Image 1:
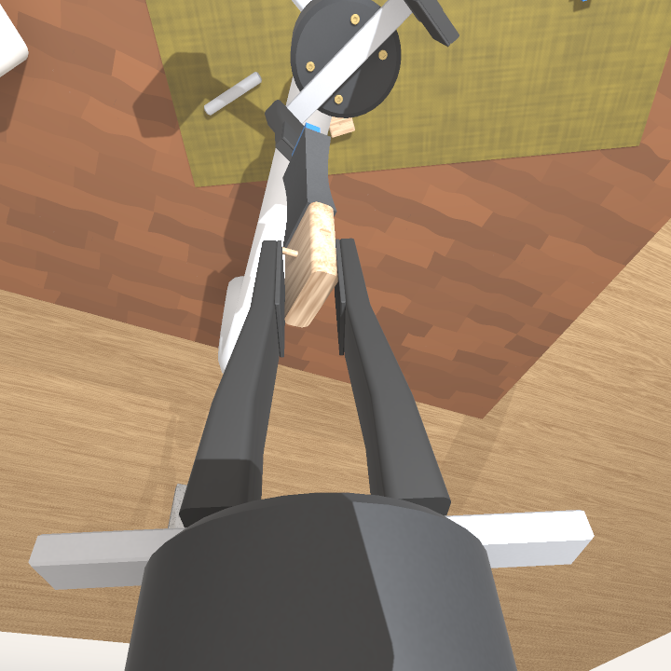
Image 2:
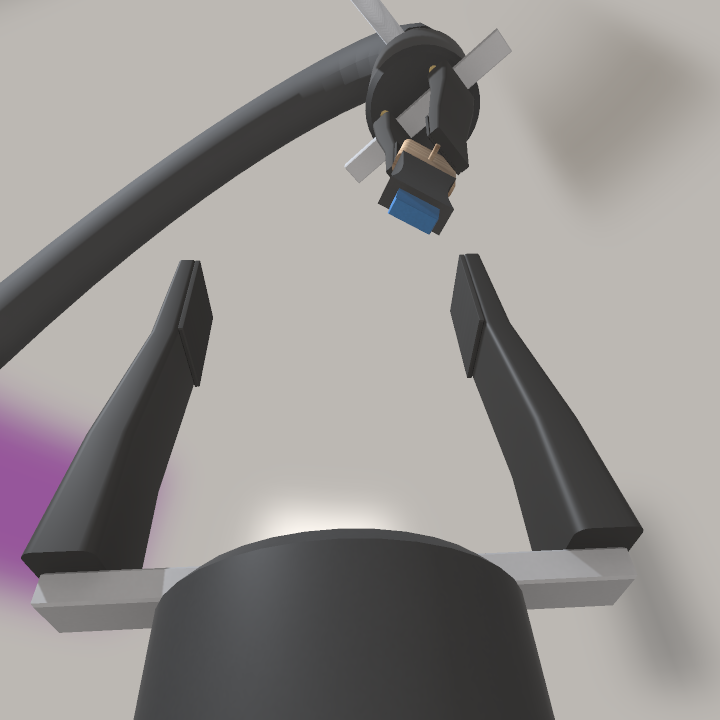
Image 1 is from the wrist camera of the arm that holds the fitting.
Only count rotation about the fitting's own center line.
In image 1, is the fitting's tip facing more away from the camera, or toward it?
away

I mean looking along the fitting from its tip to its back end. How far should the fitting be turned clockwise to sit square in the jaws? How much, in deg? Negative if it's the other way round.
24
